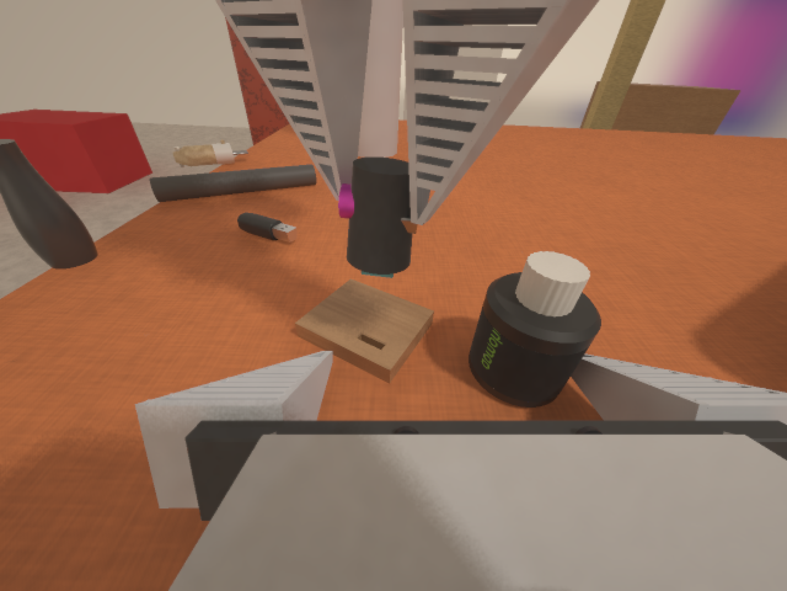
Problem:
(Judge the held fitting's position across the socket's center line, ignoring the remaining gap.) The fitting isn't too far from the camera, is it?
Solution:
Yes, it is.
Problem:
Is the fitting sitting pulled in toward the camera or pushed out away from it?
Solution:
Pushed out away from the camera, 3 mm.
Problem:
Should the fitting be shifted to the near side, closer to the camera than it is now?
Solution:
Yes
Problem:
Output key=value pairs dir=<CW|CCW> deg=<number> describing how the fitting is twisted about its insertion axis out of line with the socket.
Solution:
dir=CCW deg=26
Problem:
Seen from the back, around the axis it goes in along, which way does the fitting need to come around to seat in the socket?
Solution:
Clockwise
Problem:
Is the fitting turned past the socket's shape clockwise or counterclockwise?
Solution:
counterclockwise
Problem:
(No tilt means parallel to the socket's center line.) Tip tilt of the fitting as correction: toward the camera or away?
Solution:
As correction, the tip should be tilted 2° toward the camera.
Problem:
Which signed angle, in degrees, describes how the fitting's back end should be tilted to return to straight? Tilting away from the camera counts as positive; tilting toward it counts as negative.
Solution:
+2°
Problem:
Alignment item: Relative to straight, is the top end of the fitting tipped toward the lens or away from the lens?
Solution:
The top end is tipped 2° toward the lens.
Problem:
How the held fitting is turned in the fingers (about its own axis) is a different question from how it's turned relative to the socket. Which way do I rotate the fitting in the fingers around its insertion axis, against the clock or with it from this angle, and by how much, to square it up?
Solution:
With the clock, 27°
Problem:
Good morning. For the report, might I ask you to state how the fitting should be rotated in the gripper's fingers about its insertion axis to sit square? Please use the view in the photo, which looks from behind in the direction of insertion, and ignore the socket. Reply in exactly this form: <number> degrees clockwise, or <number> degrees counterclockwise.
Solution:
27 degrees clockwise
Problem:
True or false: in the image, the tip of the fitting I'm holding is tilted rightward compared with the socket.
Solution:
False
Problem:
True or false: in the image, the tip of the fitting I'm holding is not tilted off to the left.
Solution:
False
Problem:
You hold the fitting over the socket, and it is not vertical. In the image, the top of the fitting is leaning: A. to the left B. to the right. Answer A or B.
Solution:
B
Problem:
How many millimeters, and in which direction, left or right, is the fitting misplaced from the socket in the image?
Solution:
2 mm, right
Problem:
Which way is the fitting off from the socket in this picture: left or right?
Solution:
right
